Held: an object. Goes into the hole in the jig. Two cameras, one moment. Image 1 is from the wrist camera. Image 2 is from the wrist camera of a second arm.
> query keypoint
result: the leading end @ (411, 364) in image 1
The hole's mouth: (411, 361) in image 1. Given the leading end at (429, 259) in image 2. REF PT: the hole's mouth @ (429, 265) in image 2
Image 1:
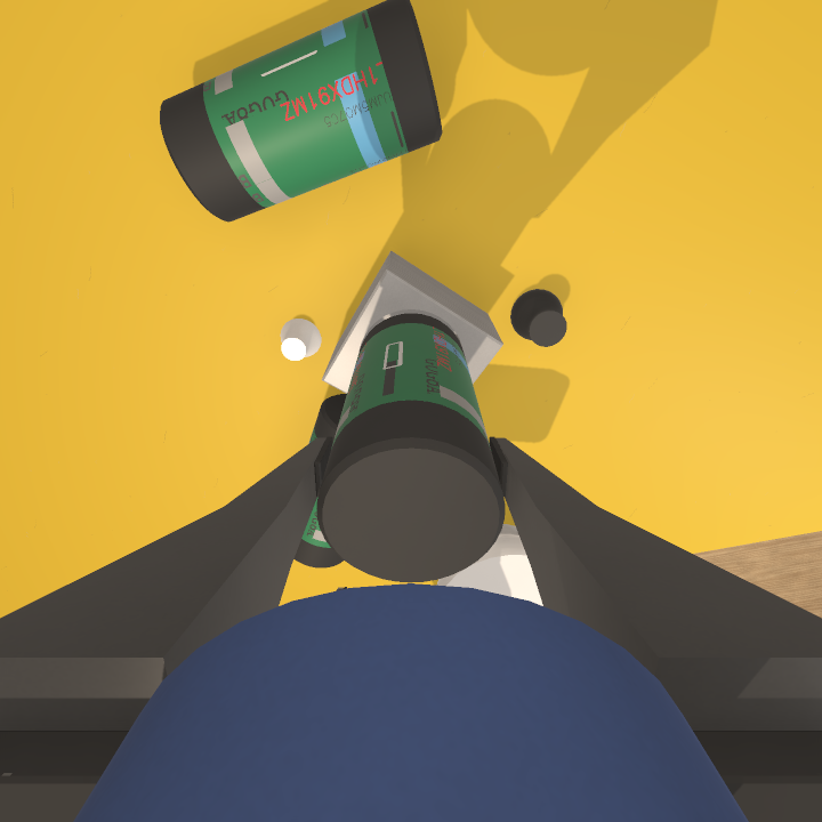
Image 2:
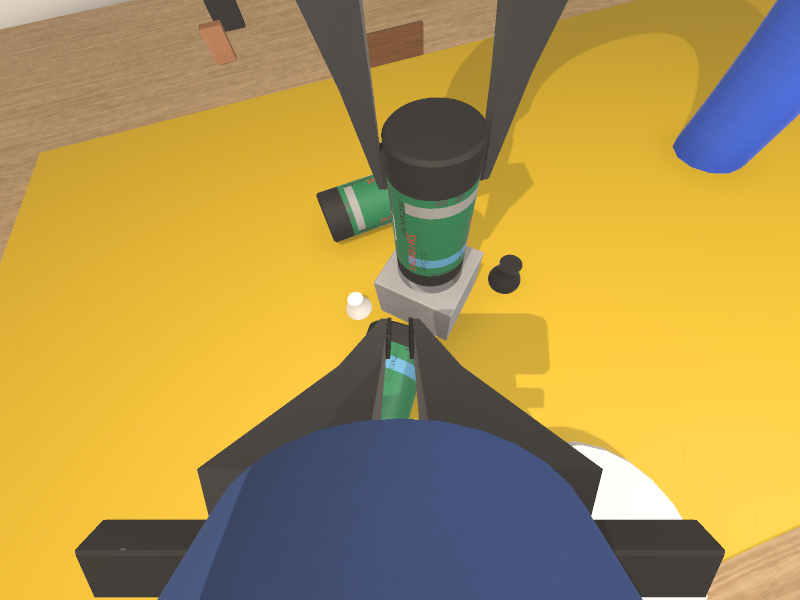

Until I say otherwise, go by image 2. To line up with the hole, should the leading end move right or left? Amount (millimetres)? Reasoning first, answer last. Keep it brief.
Leading end at (429, 259), hole at (429, 265)
Gap along the axis ≈ 6.6 mm
Pushed straight in, it lands at (429, 263)
Its miss has a component of 0.1 px left
Scale that way ≈ 1.18 px/mm
Offset = 0.1 / 1.18 = 0.1 mm
Answer: right, 0.1 mm
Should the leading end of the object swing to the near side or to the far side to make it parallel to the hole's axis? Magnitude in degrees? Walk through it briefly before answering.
If it were straight, the object would be seen about 35° from end-on
It's seen about 35° from end-on
Its tail end leans 35 - 35 = 0°
Answer: 0°
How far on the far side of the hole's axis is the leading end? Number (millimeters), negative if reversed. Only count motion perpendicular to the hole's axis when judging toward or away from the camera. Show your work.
Image 2: leading end at (429, 259), hole at (429, 265)
Image 1: leading end at (411, 364), hole at (411, 361)
Let g be the gap along the axis, d the offset away from image 2's camera, and s the offset to the right in image 2
s ≈ -0.1 mm
In image 2 it looks 4.7 mm out along the axis: 0.56 g + 0.83 d = 4.7
In image 1 it looks 1.4 mm out along the axis: 0.38 g - 0.92 d + 0.12 s = 1.4
Solving: g = 6.6 mm, d = 1.2 mm
Answer: 1.2
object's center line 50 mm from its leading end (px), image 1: (411, 411)
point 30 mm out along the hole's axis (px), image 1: (411, 386)
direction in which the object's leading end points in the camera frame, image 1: [0.00, -0.48, 0.88]
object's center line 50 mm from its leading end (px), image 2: (431, 217)
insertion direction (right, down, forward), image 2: [0.07, 0.46, 0.89]
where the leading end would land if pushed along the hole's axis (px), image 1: (411, 359)
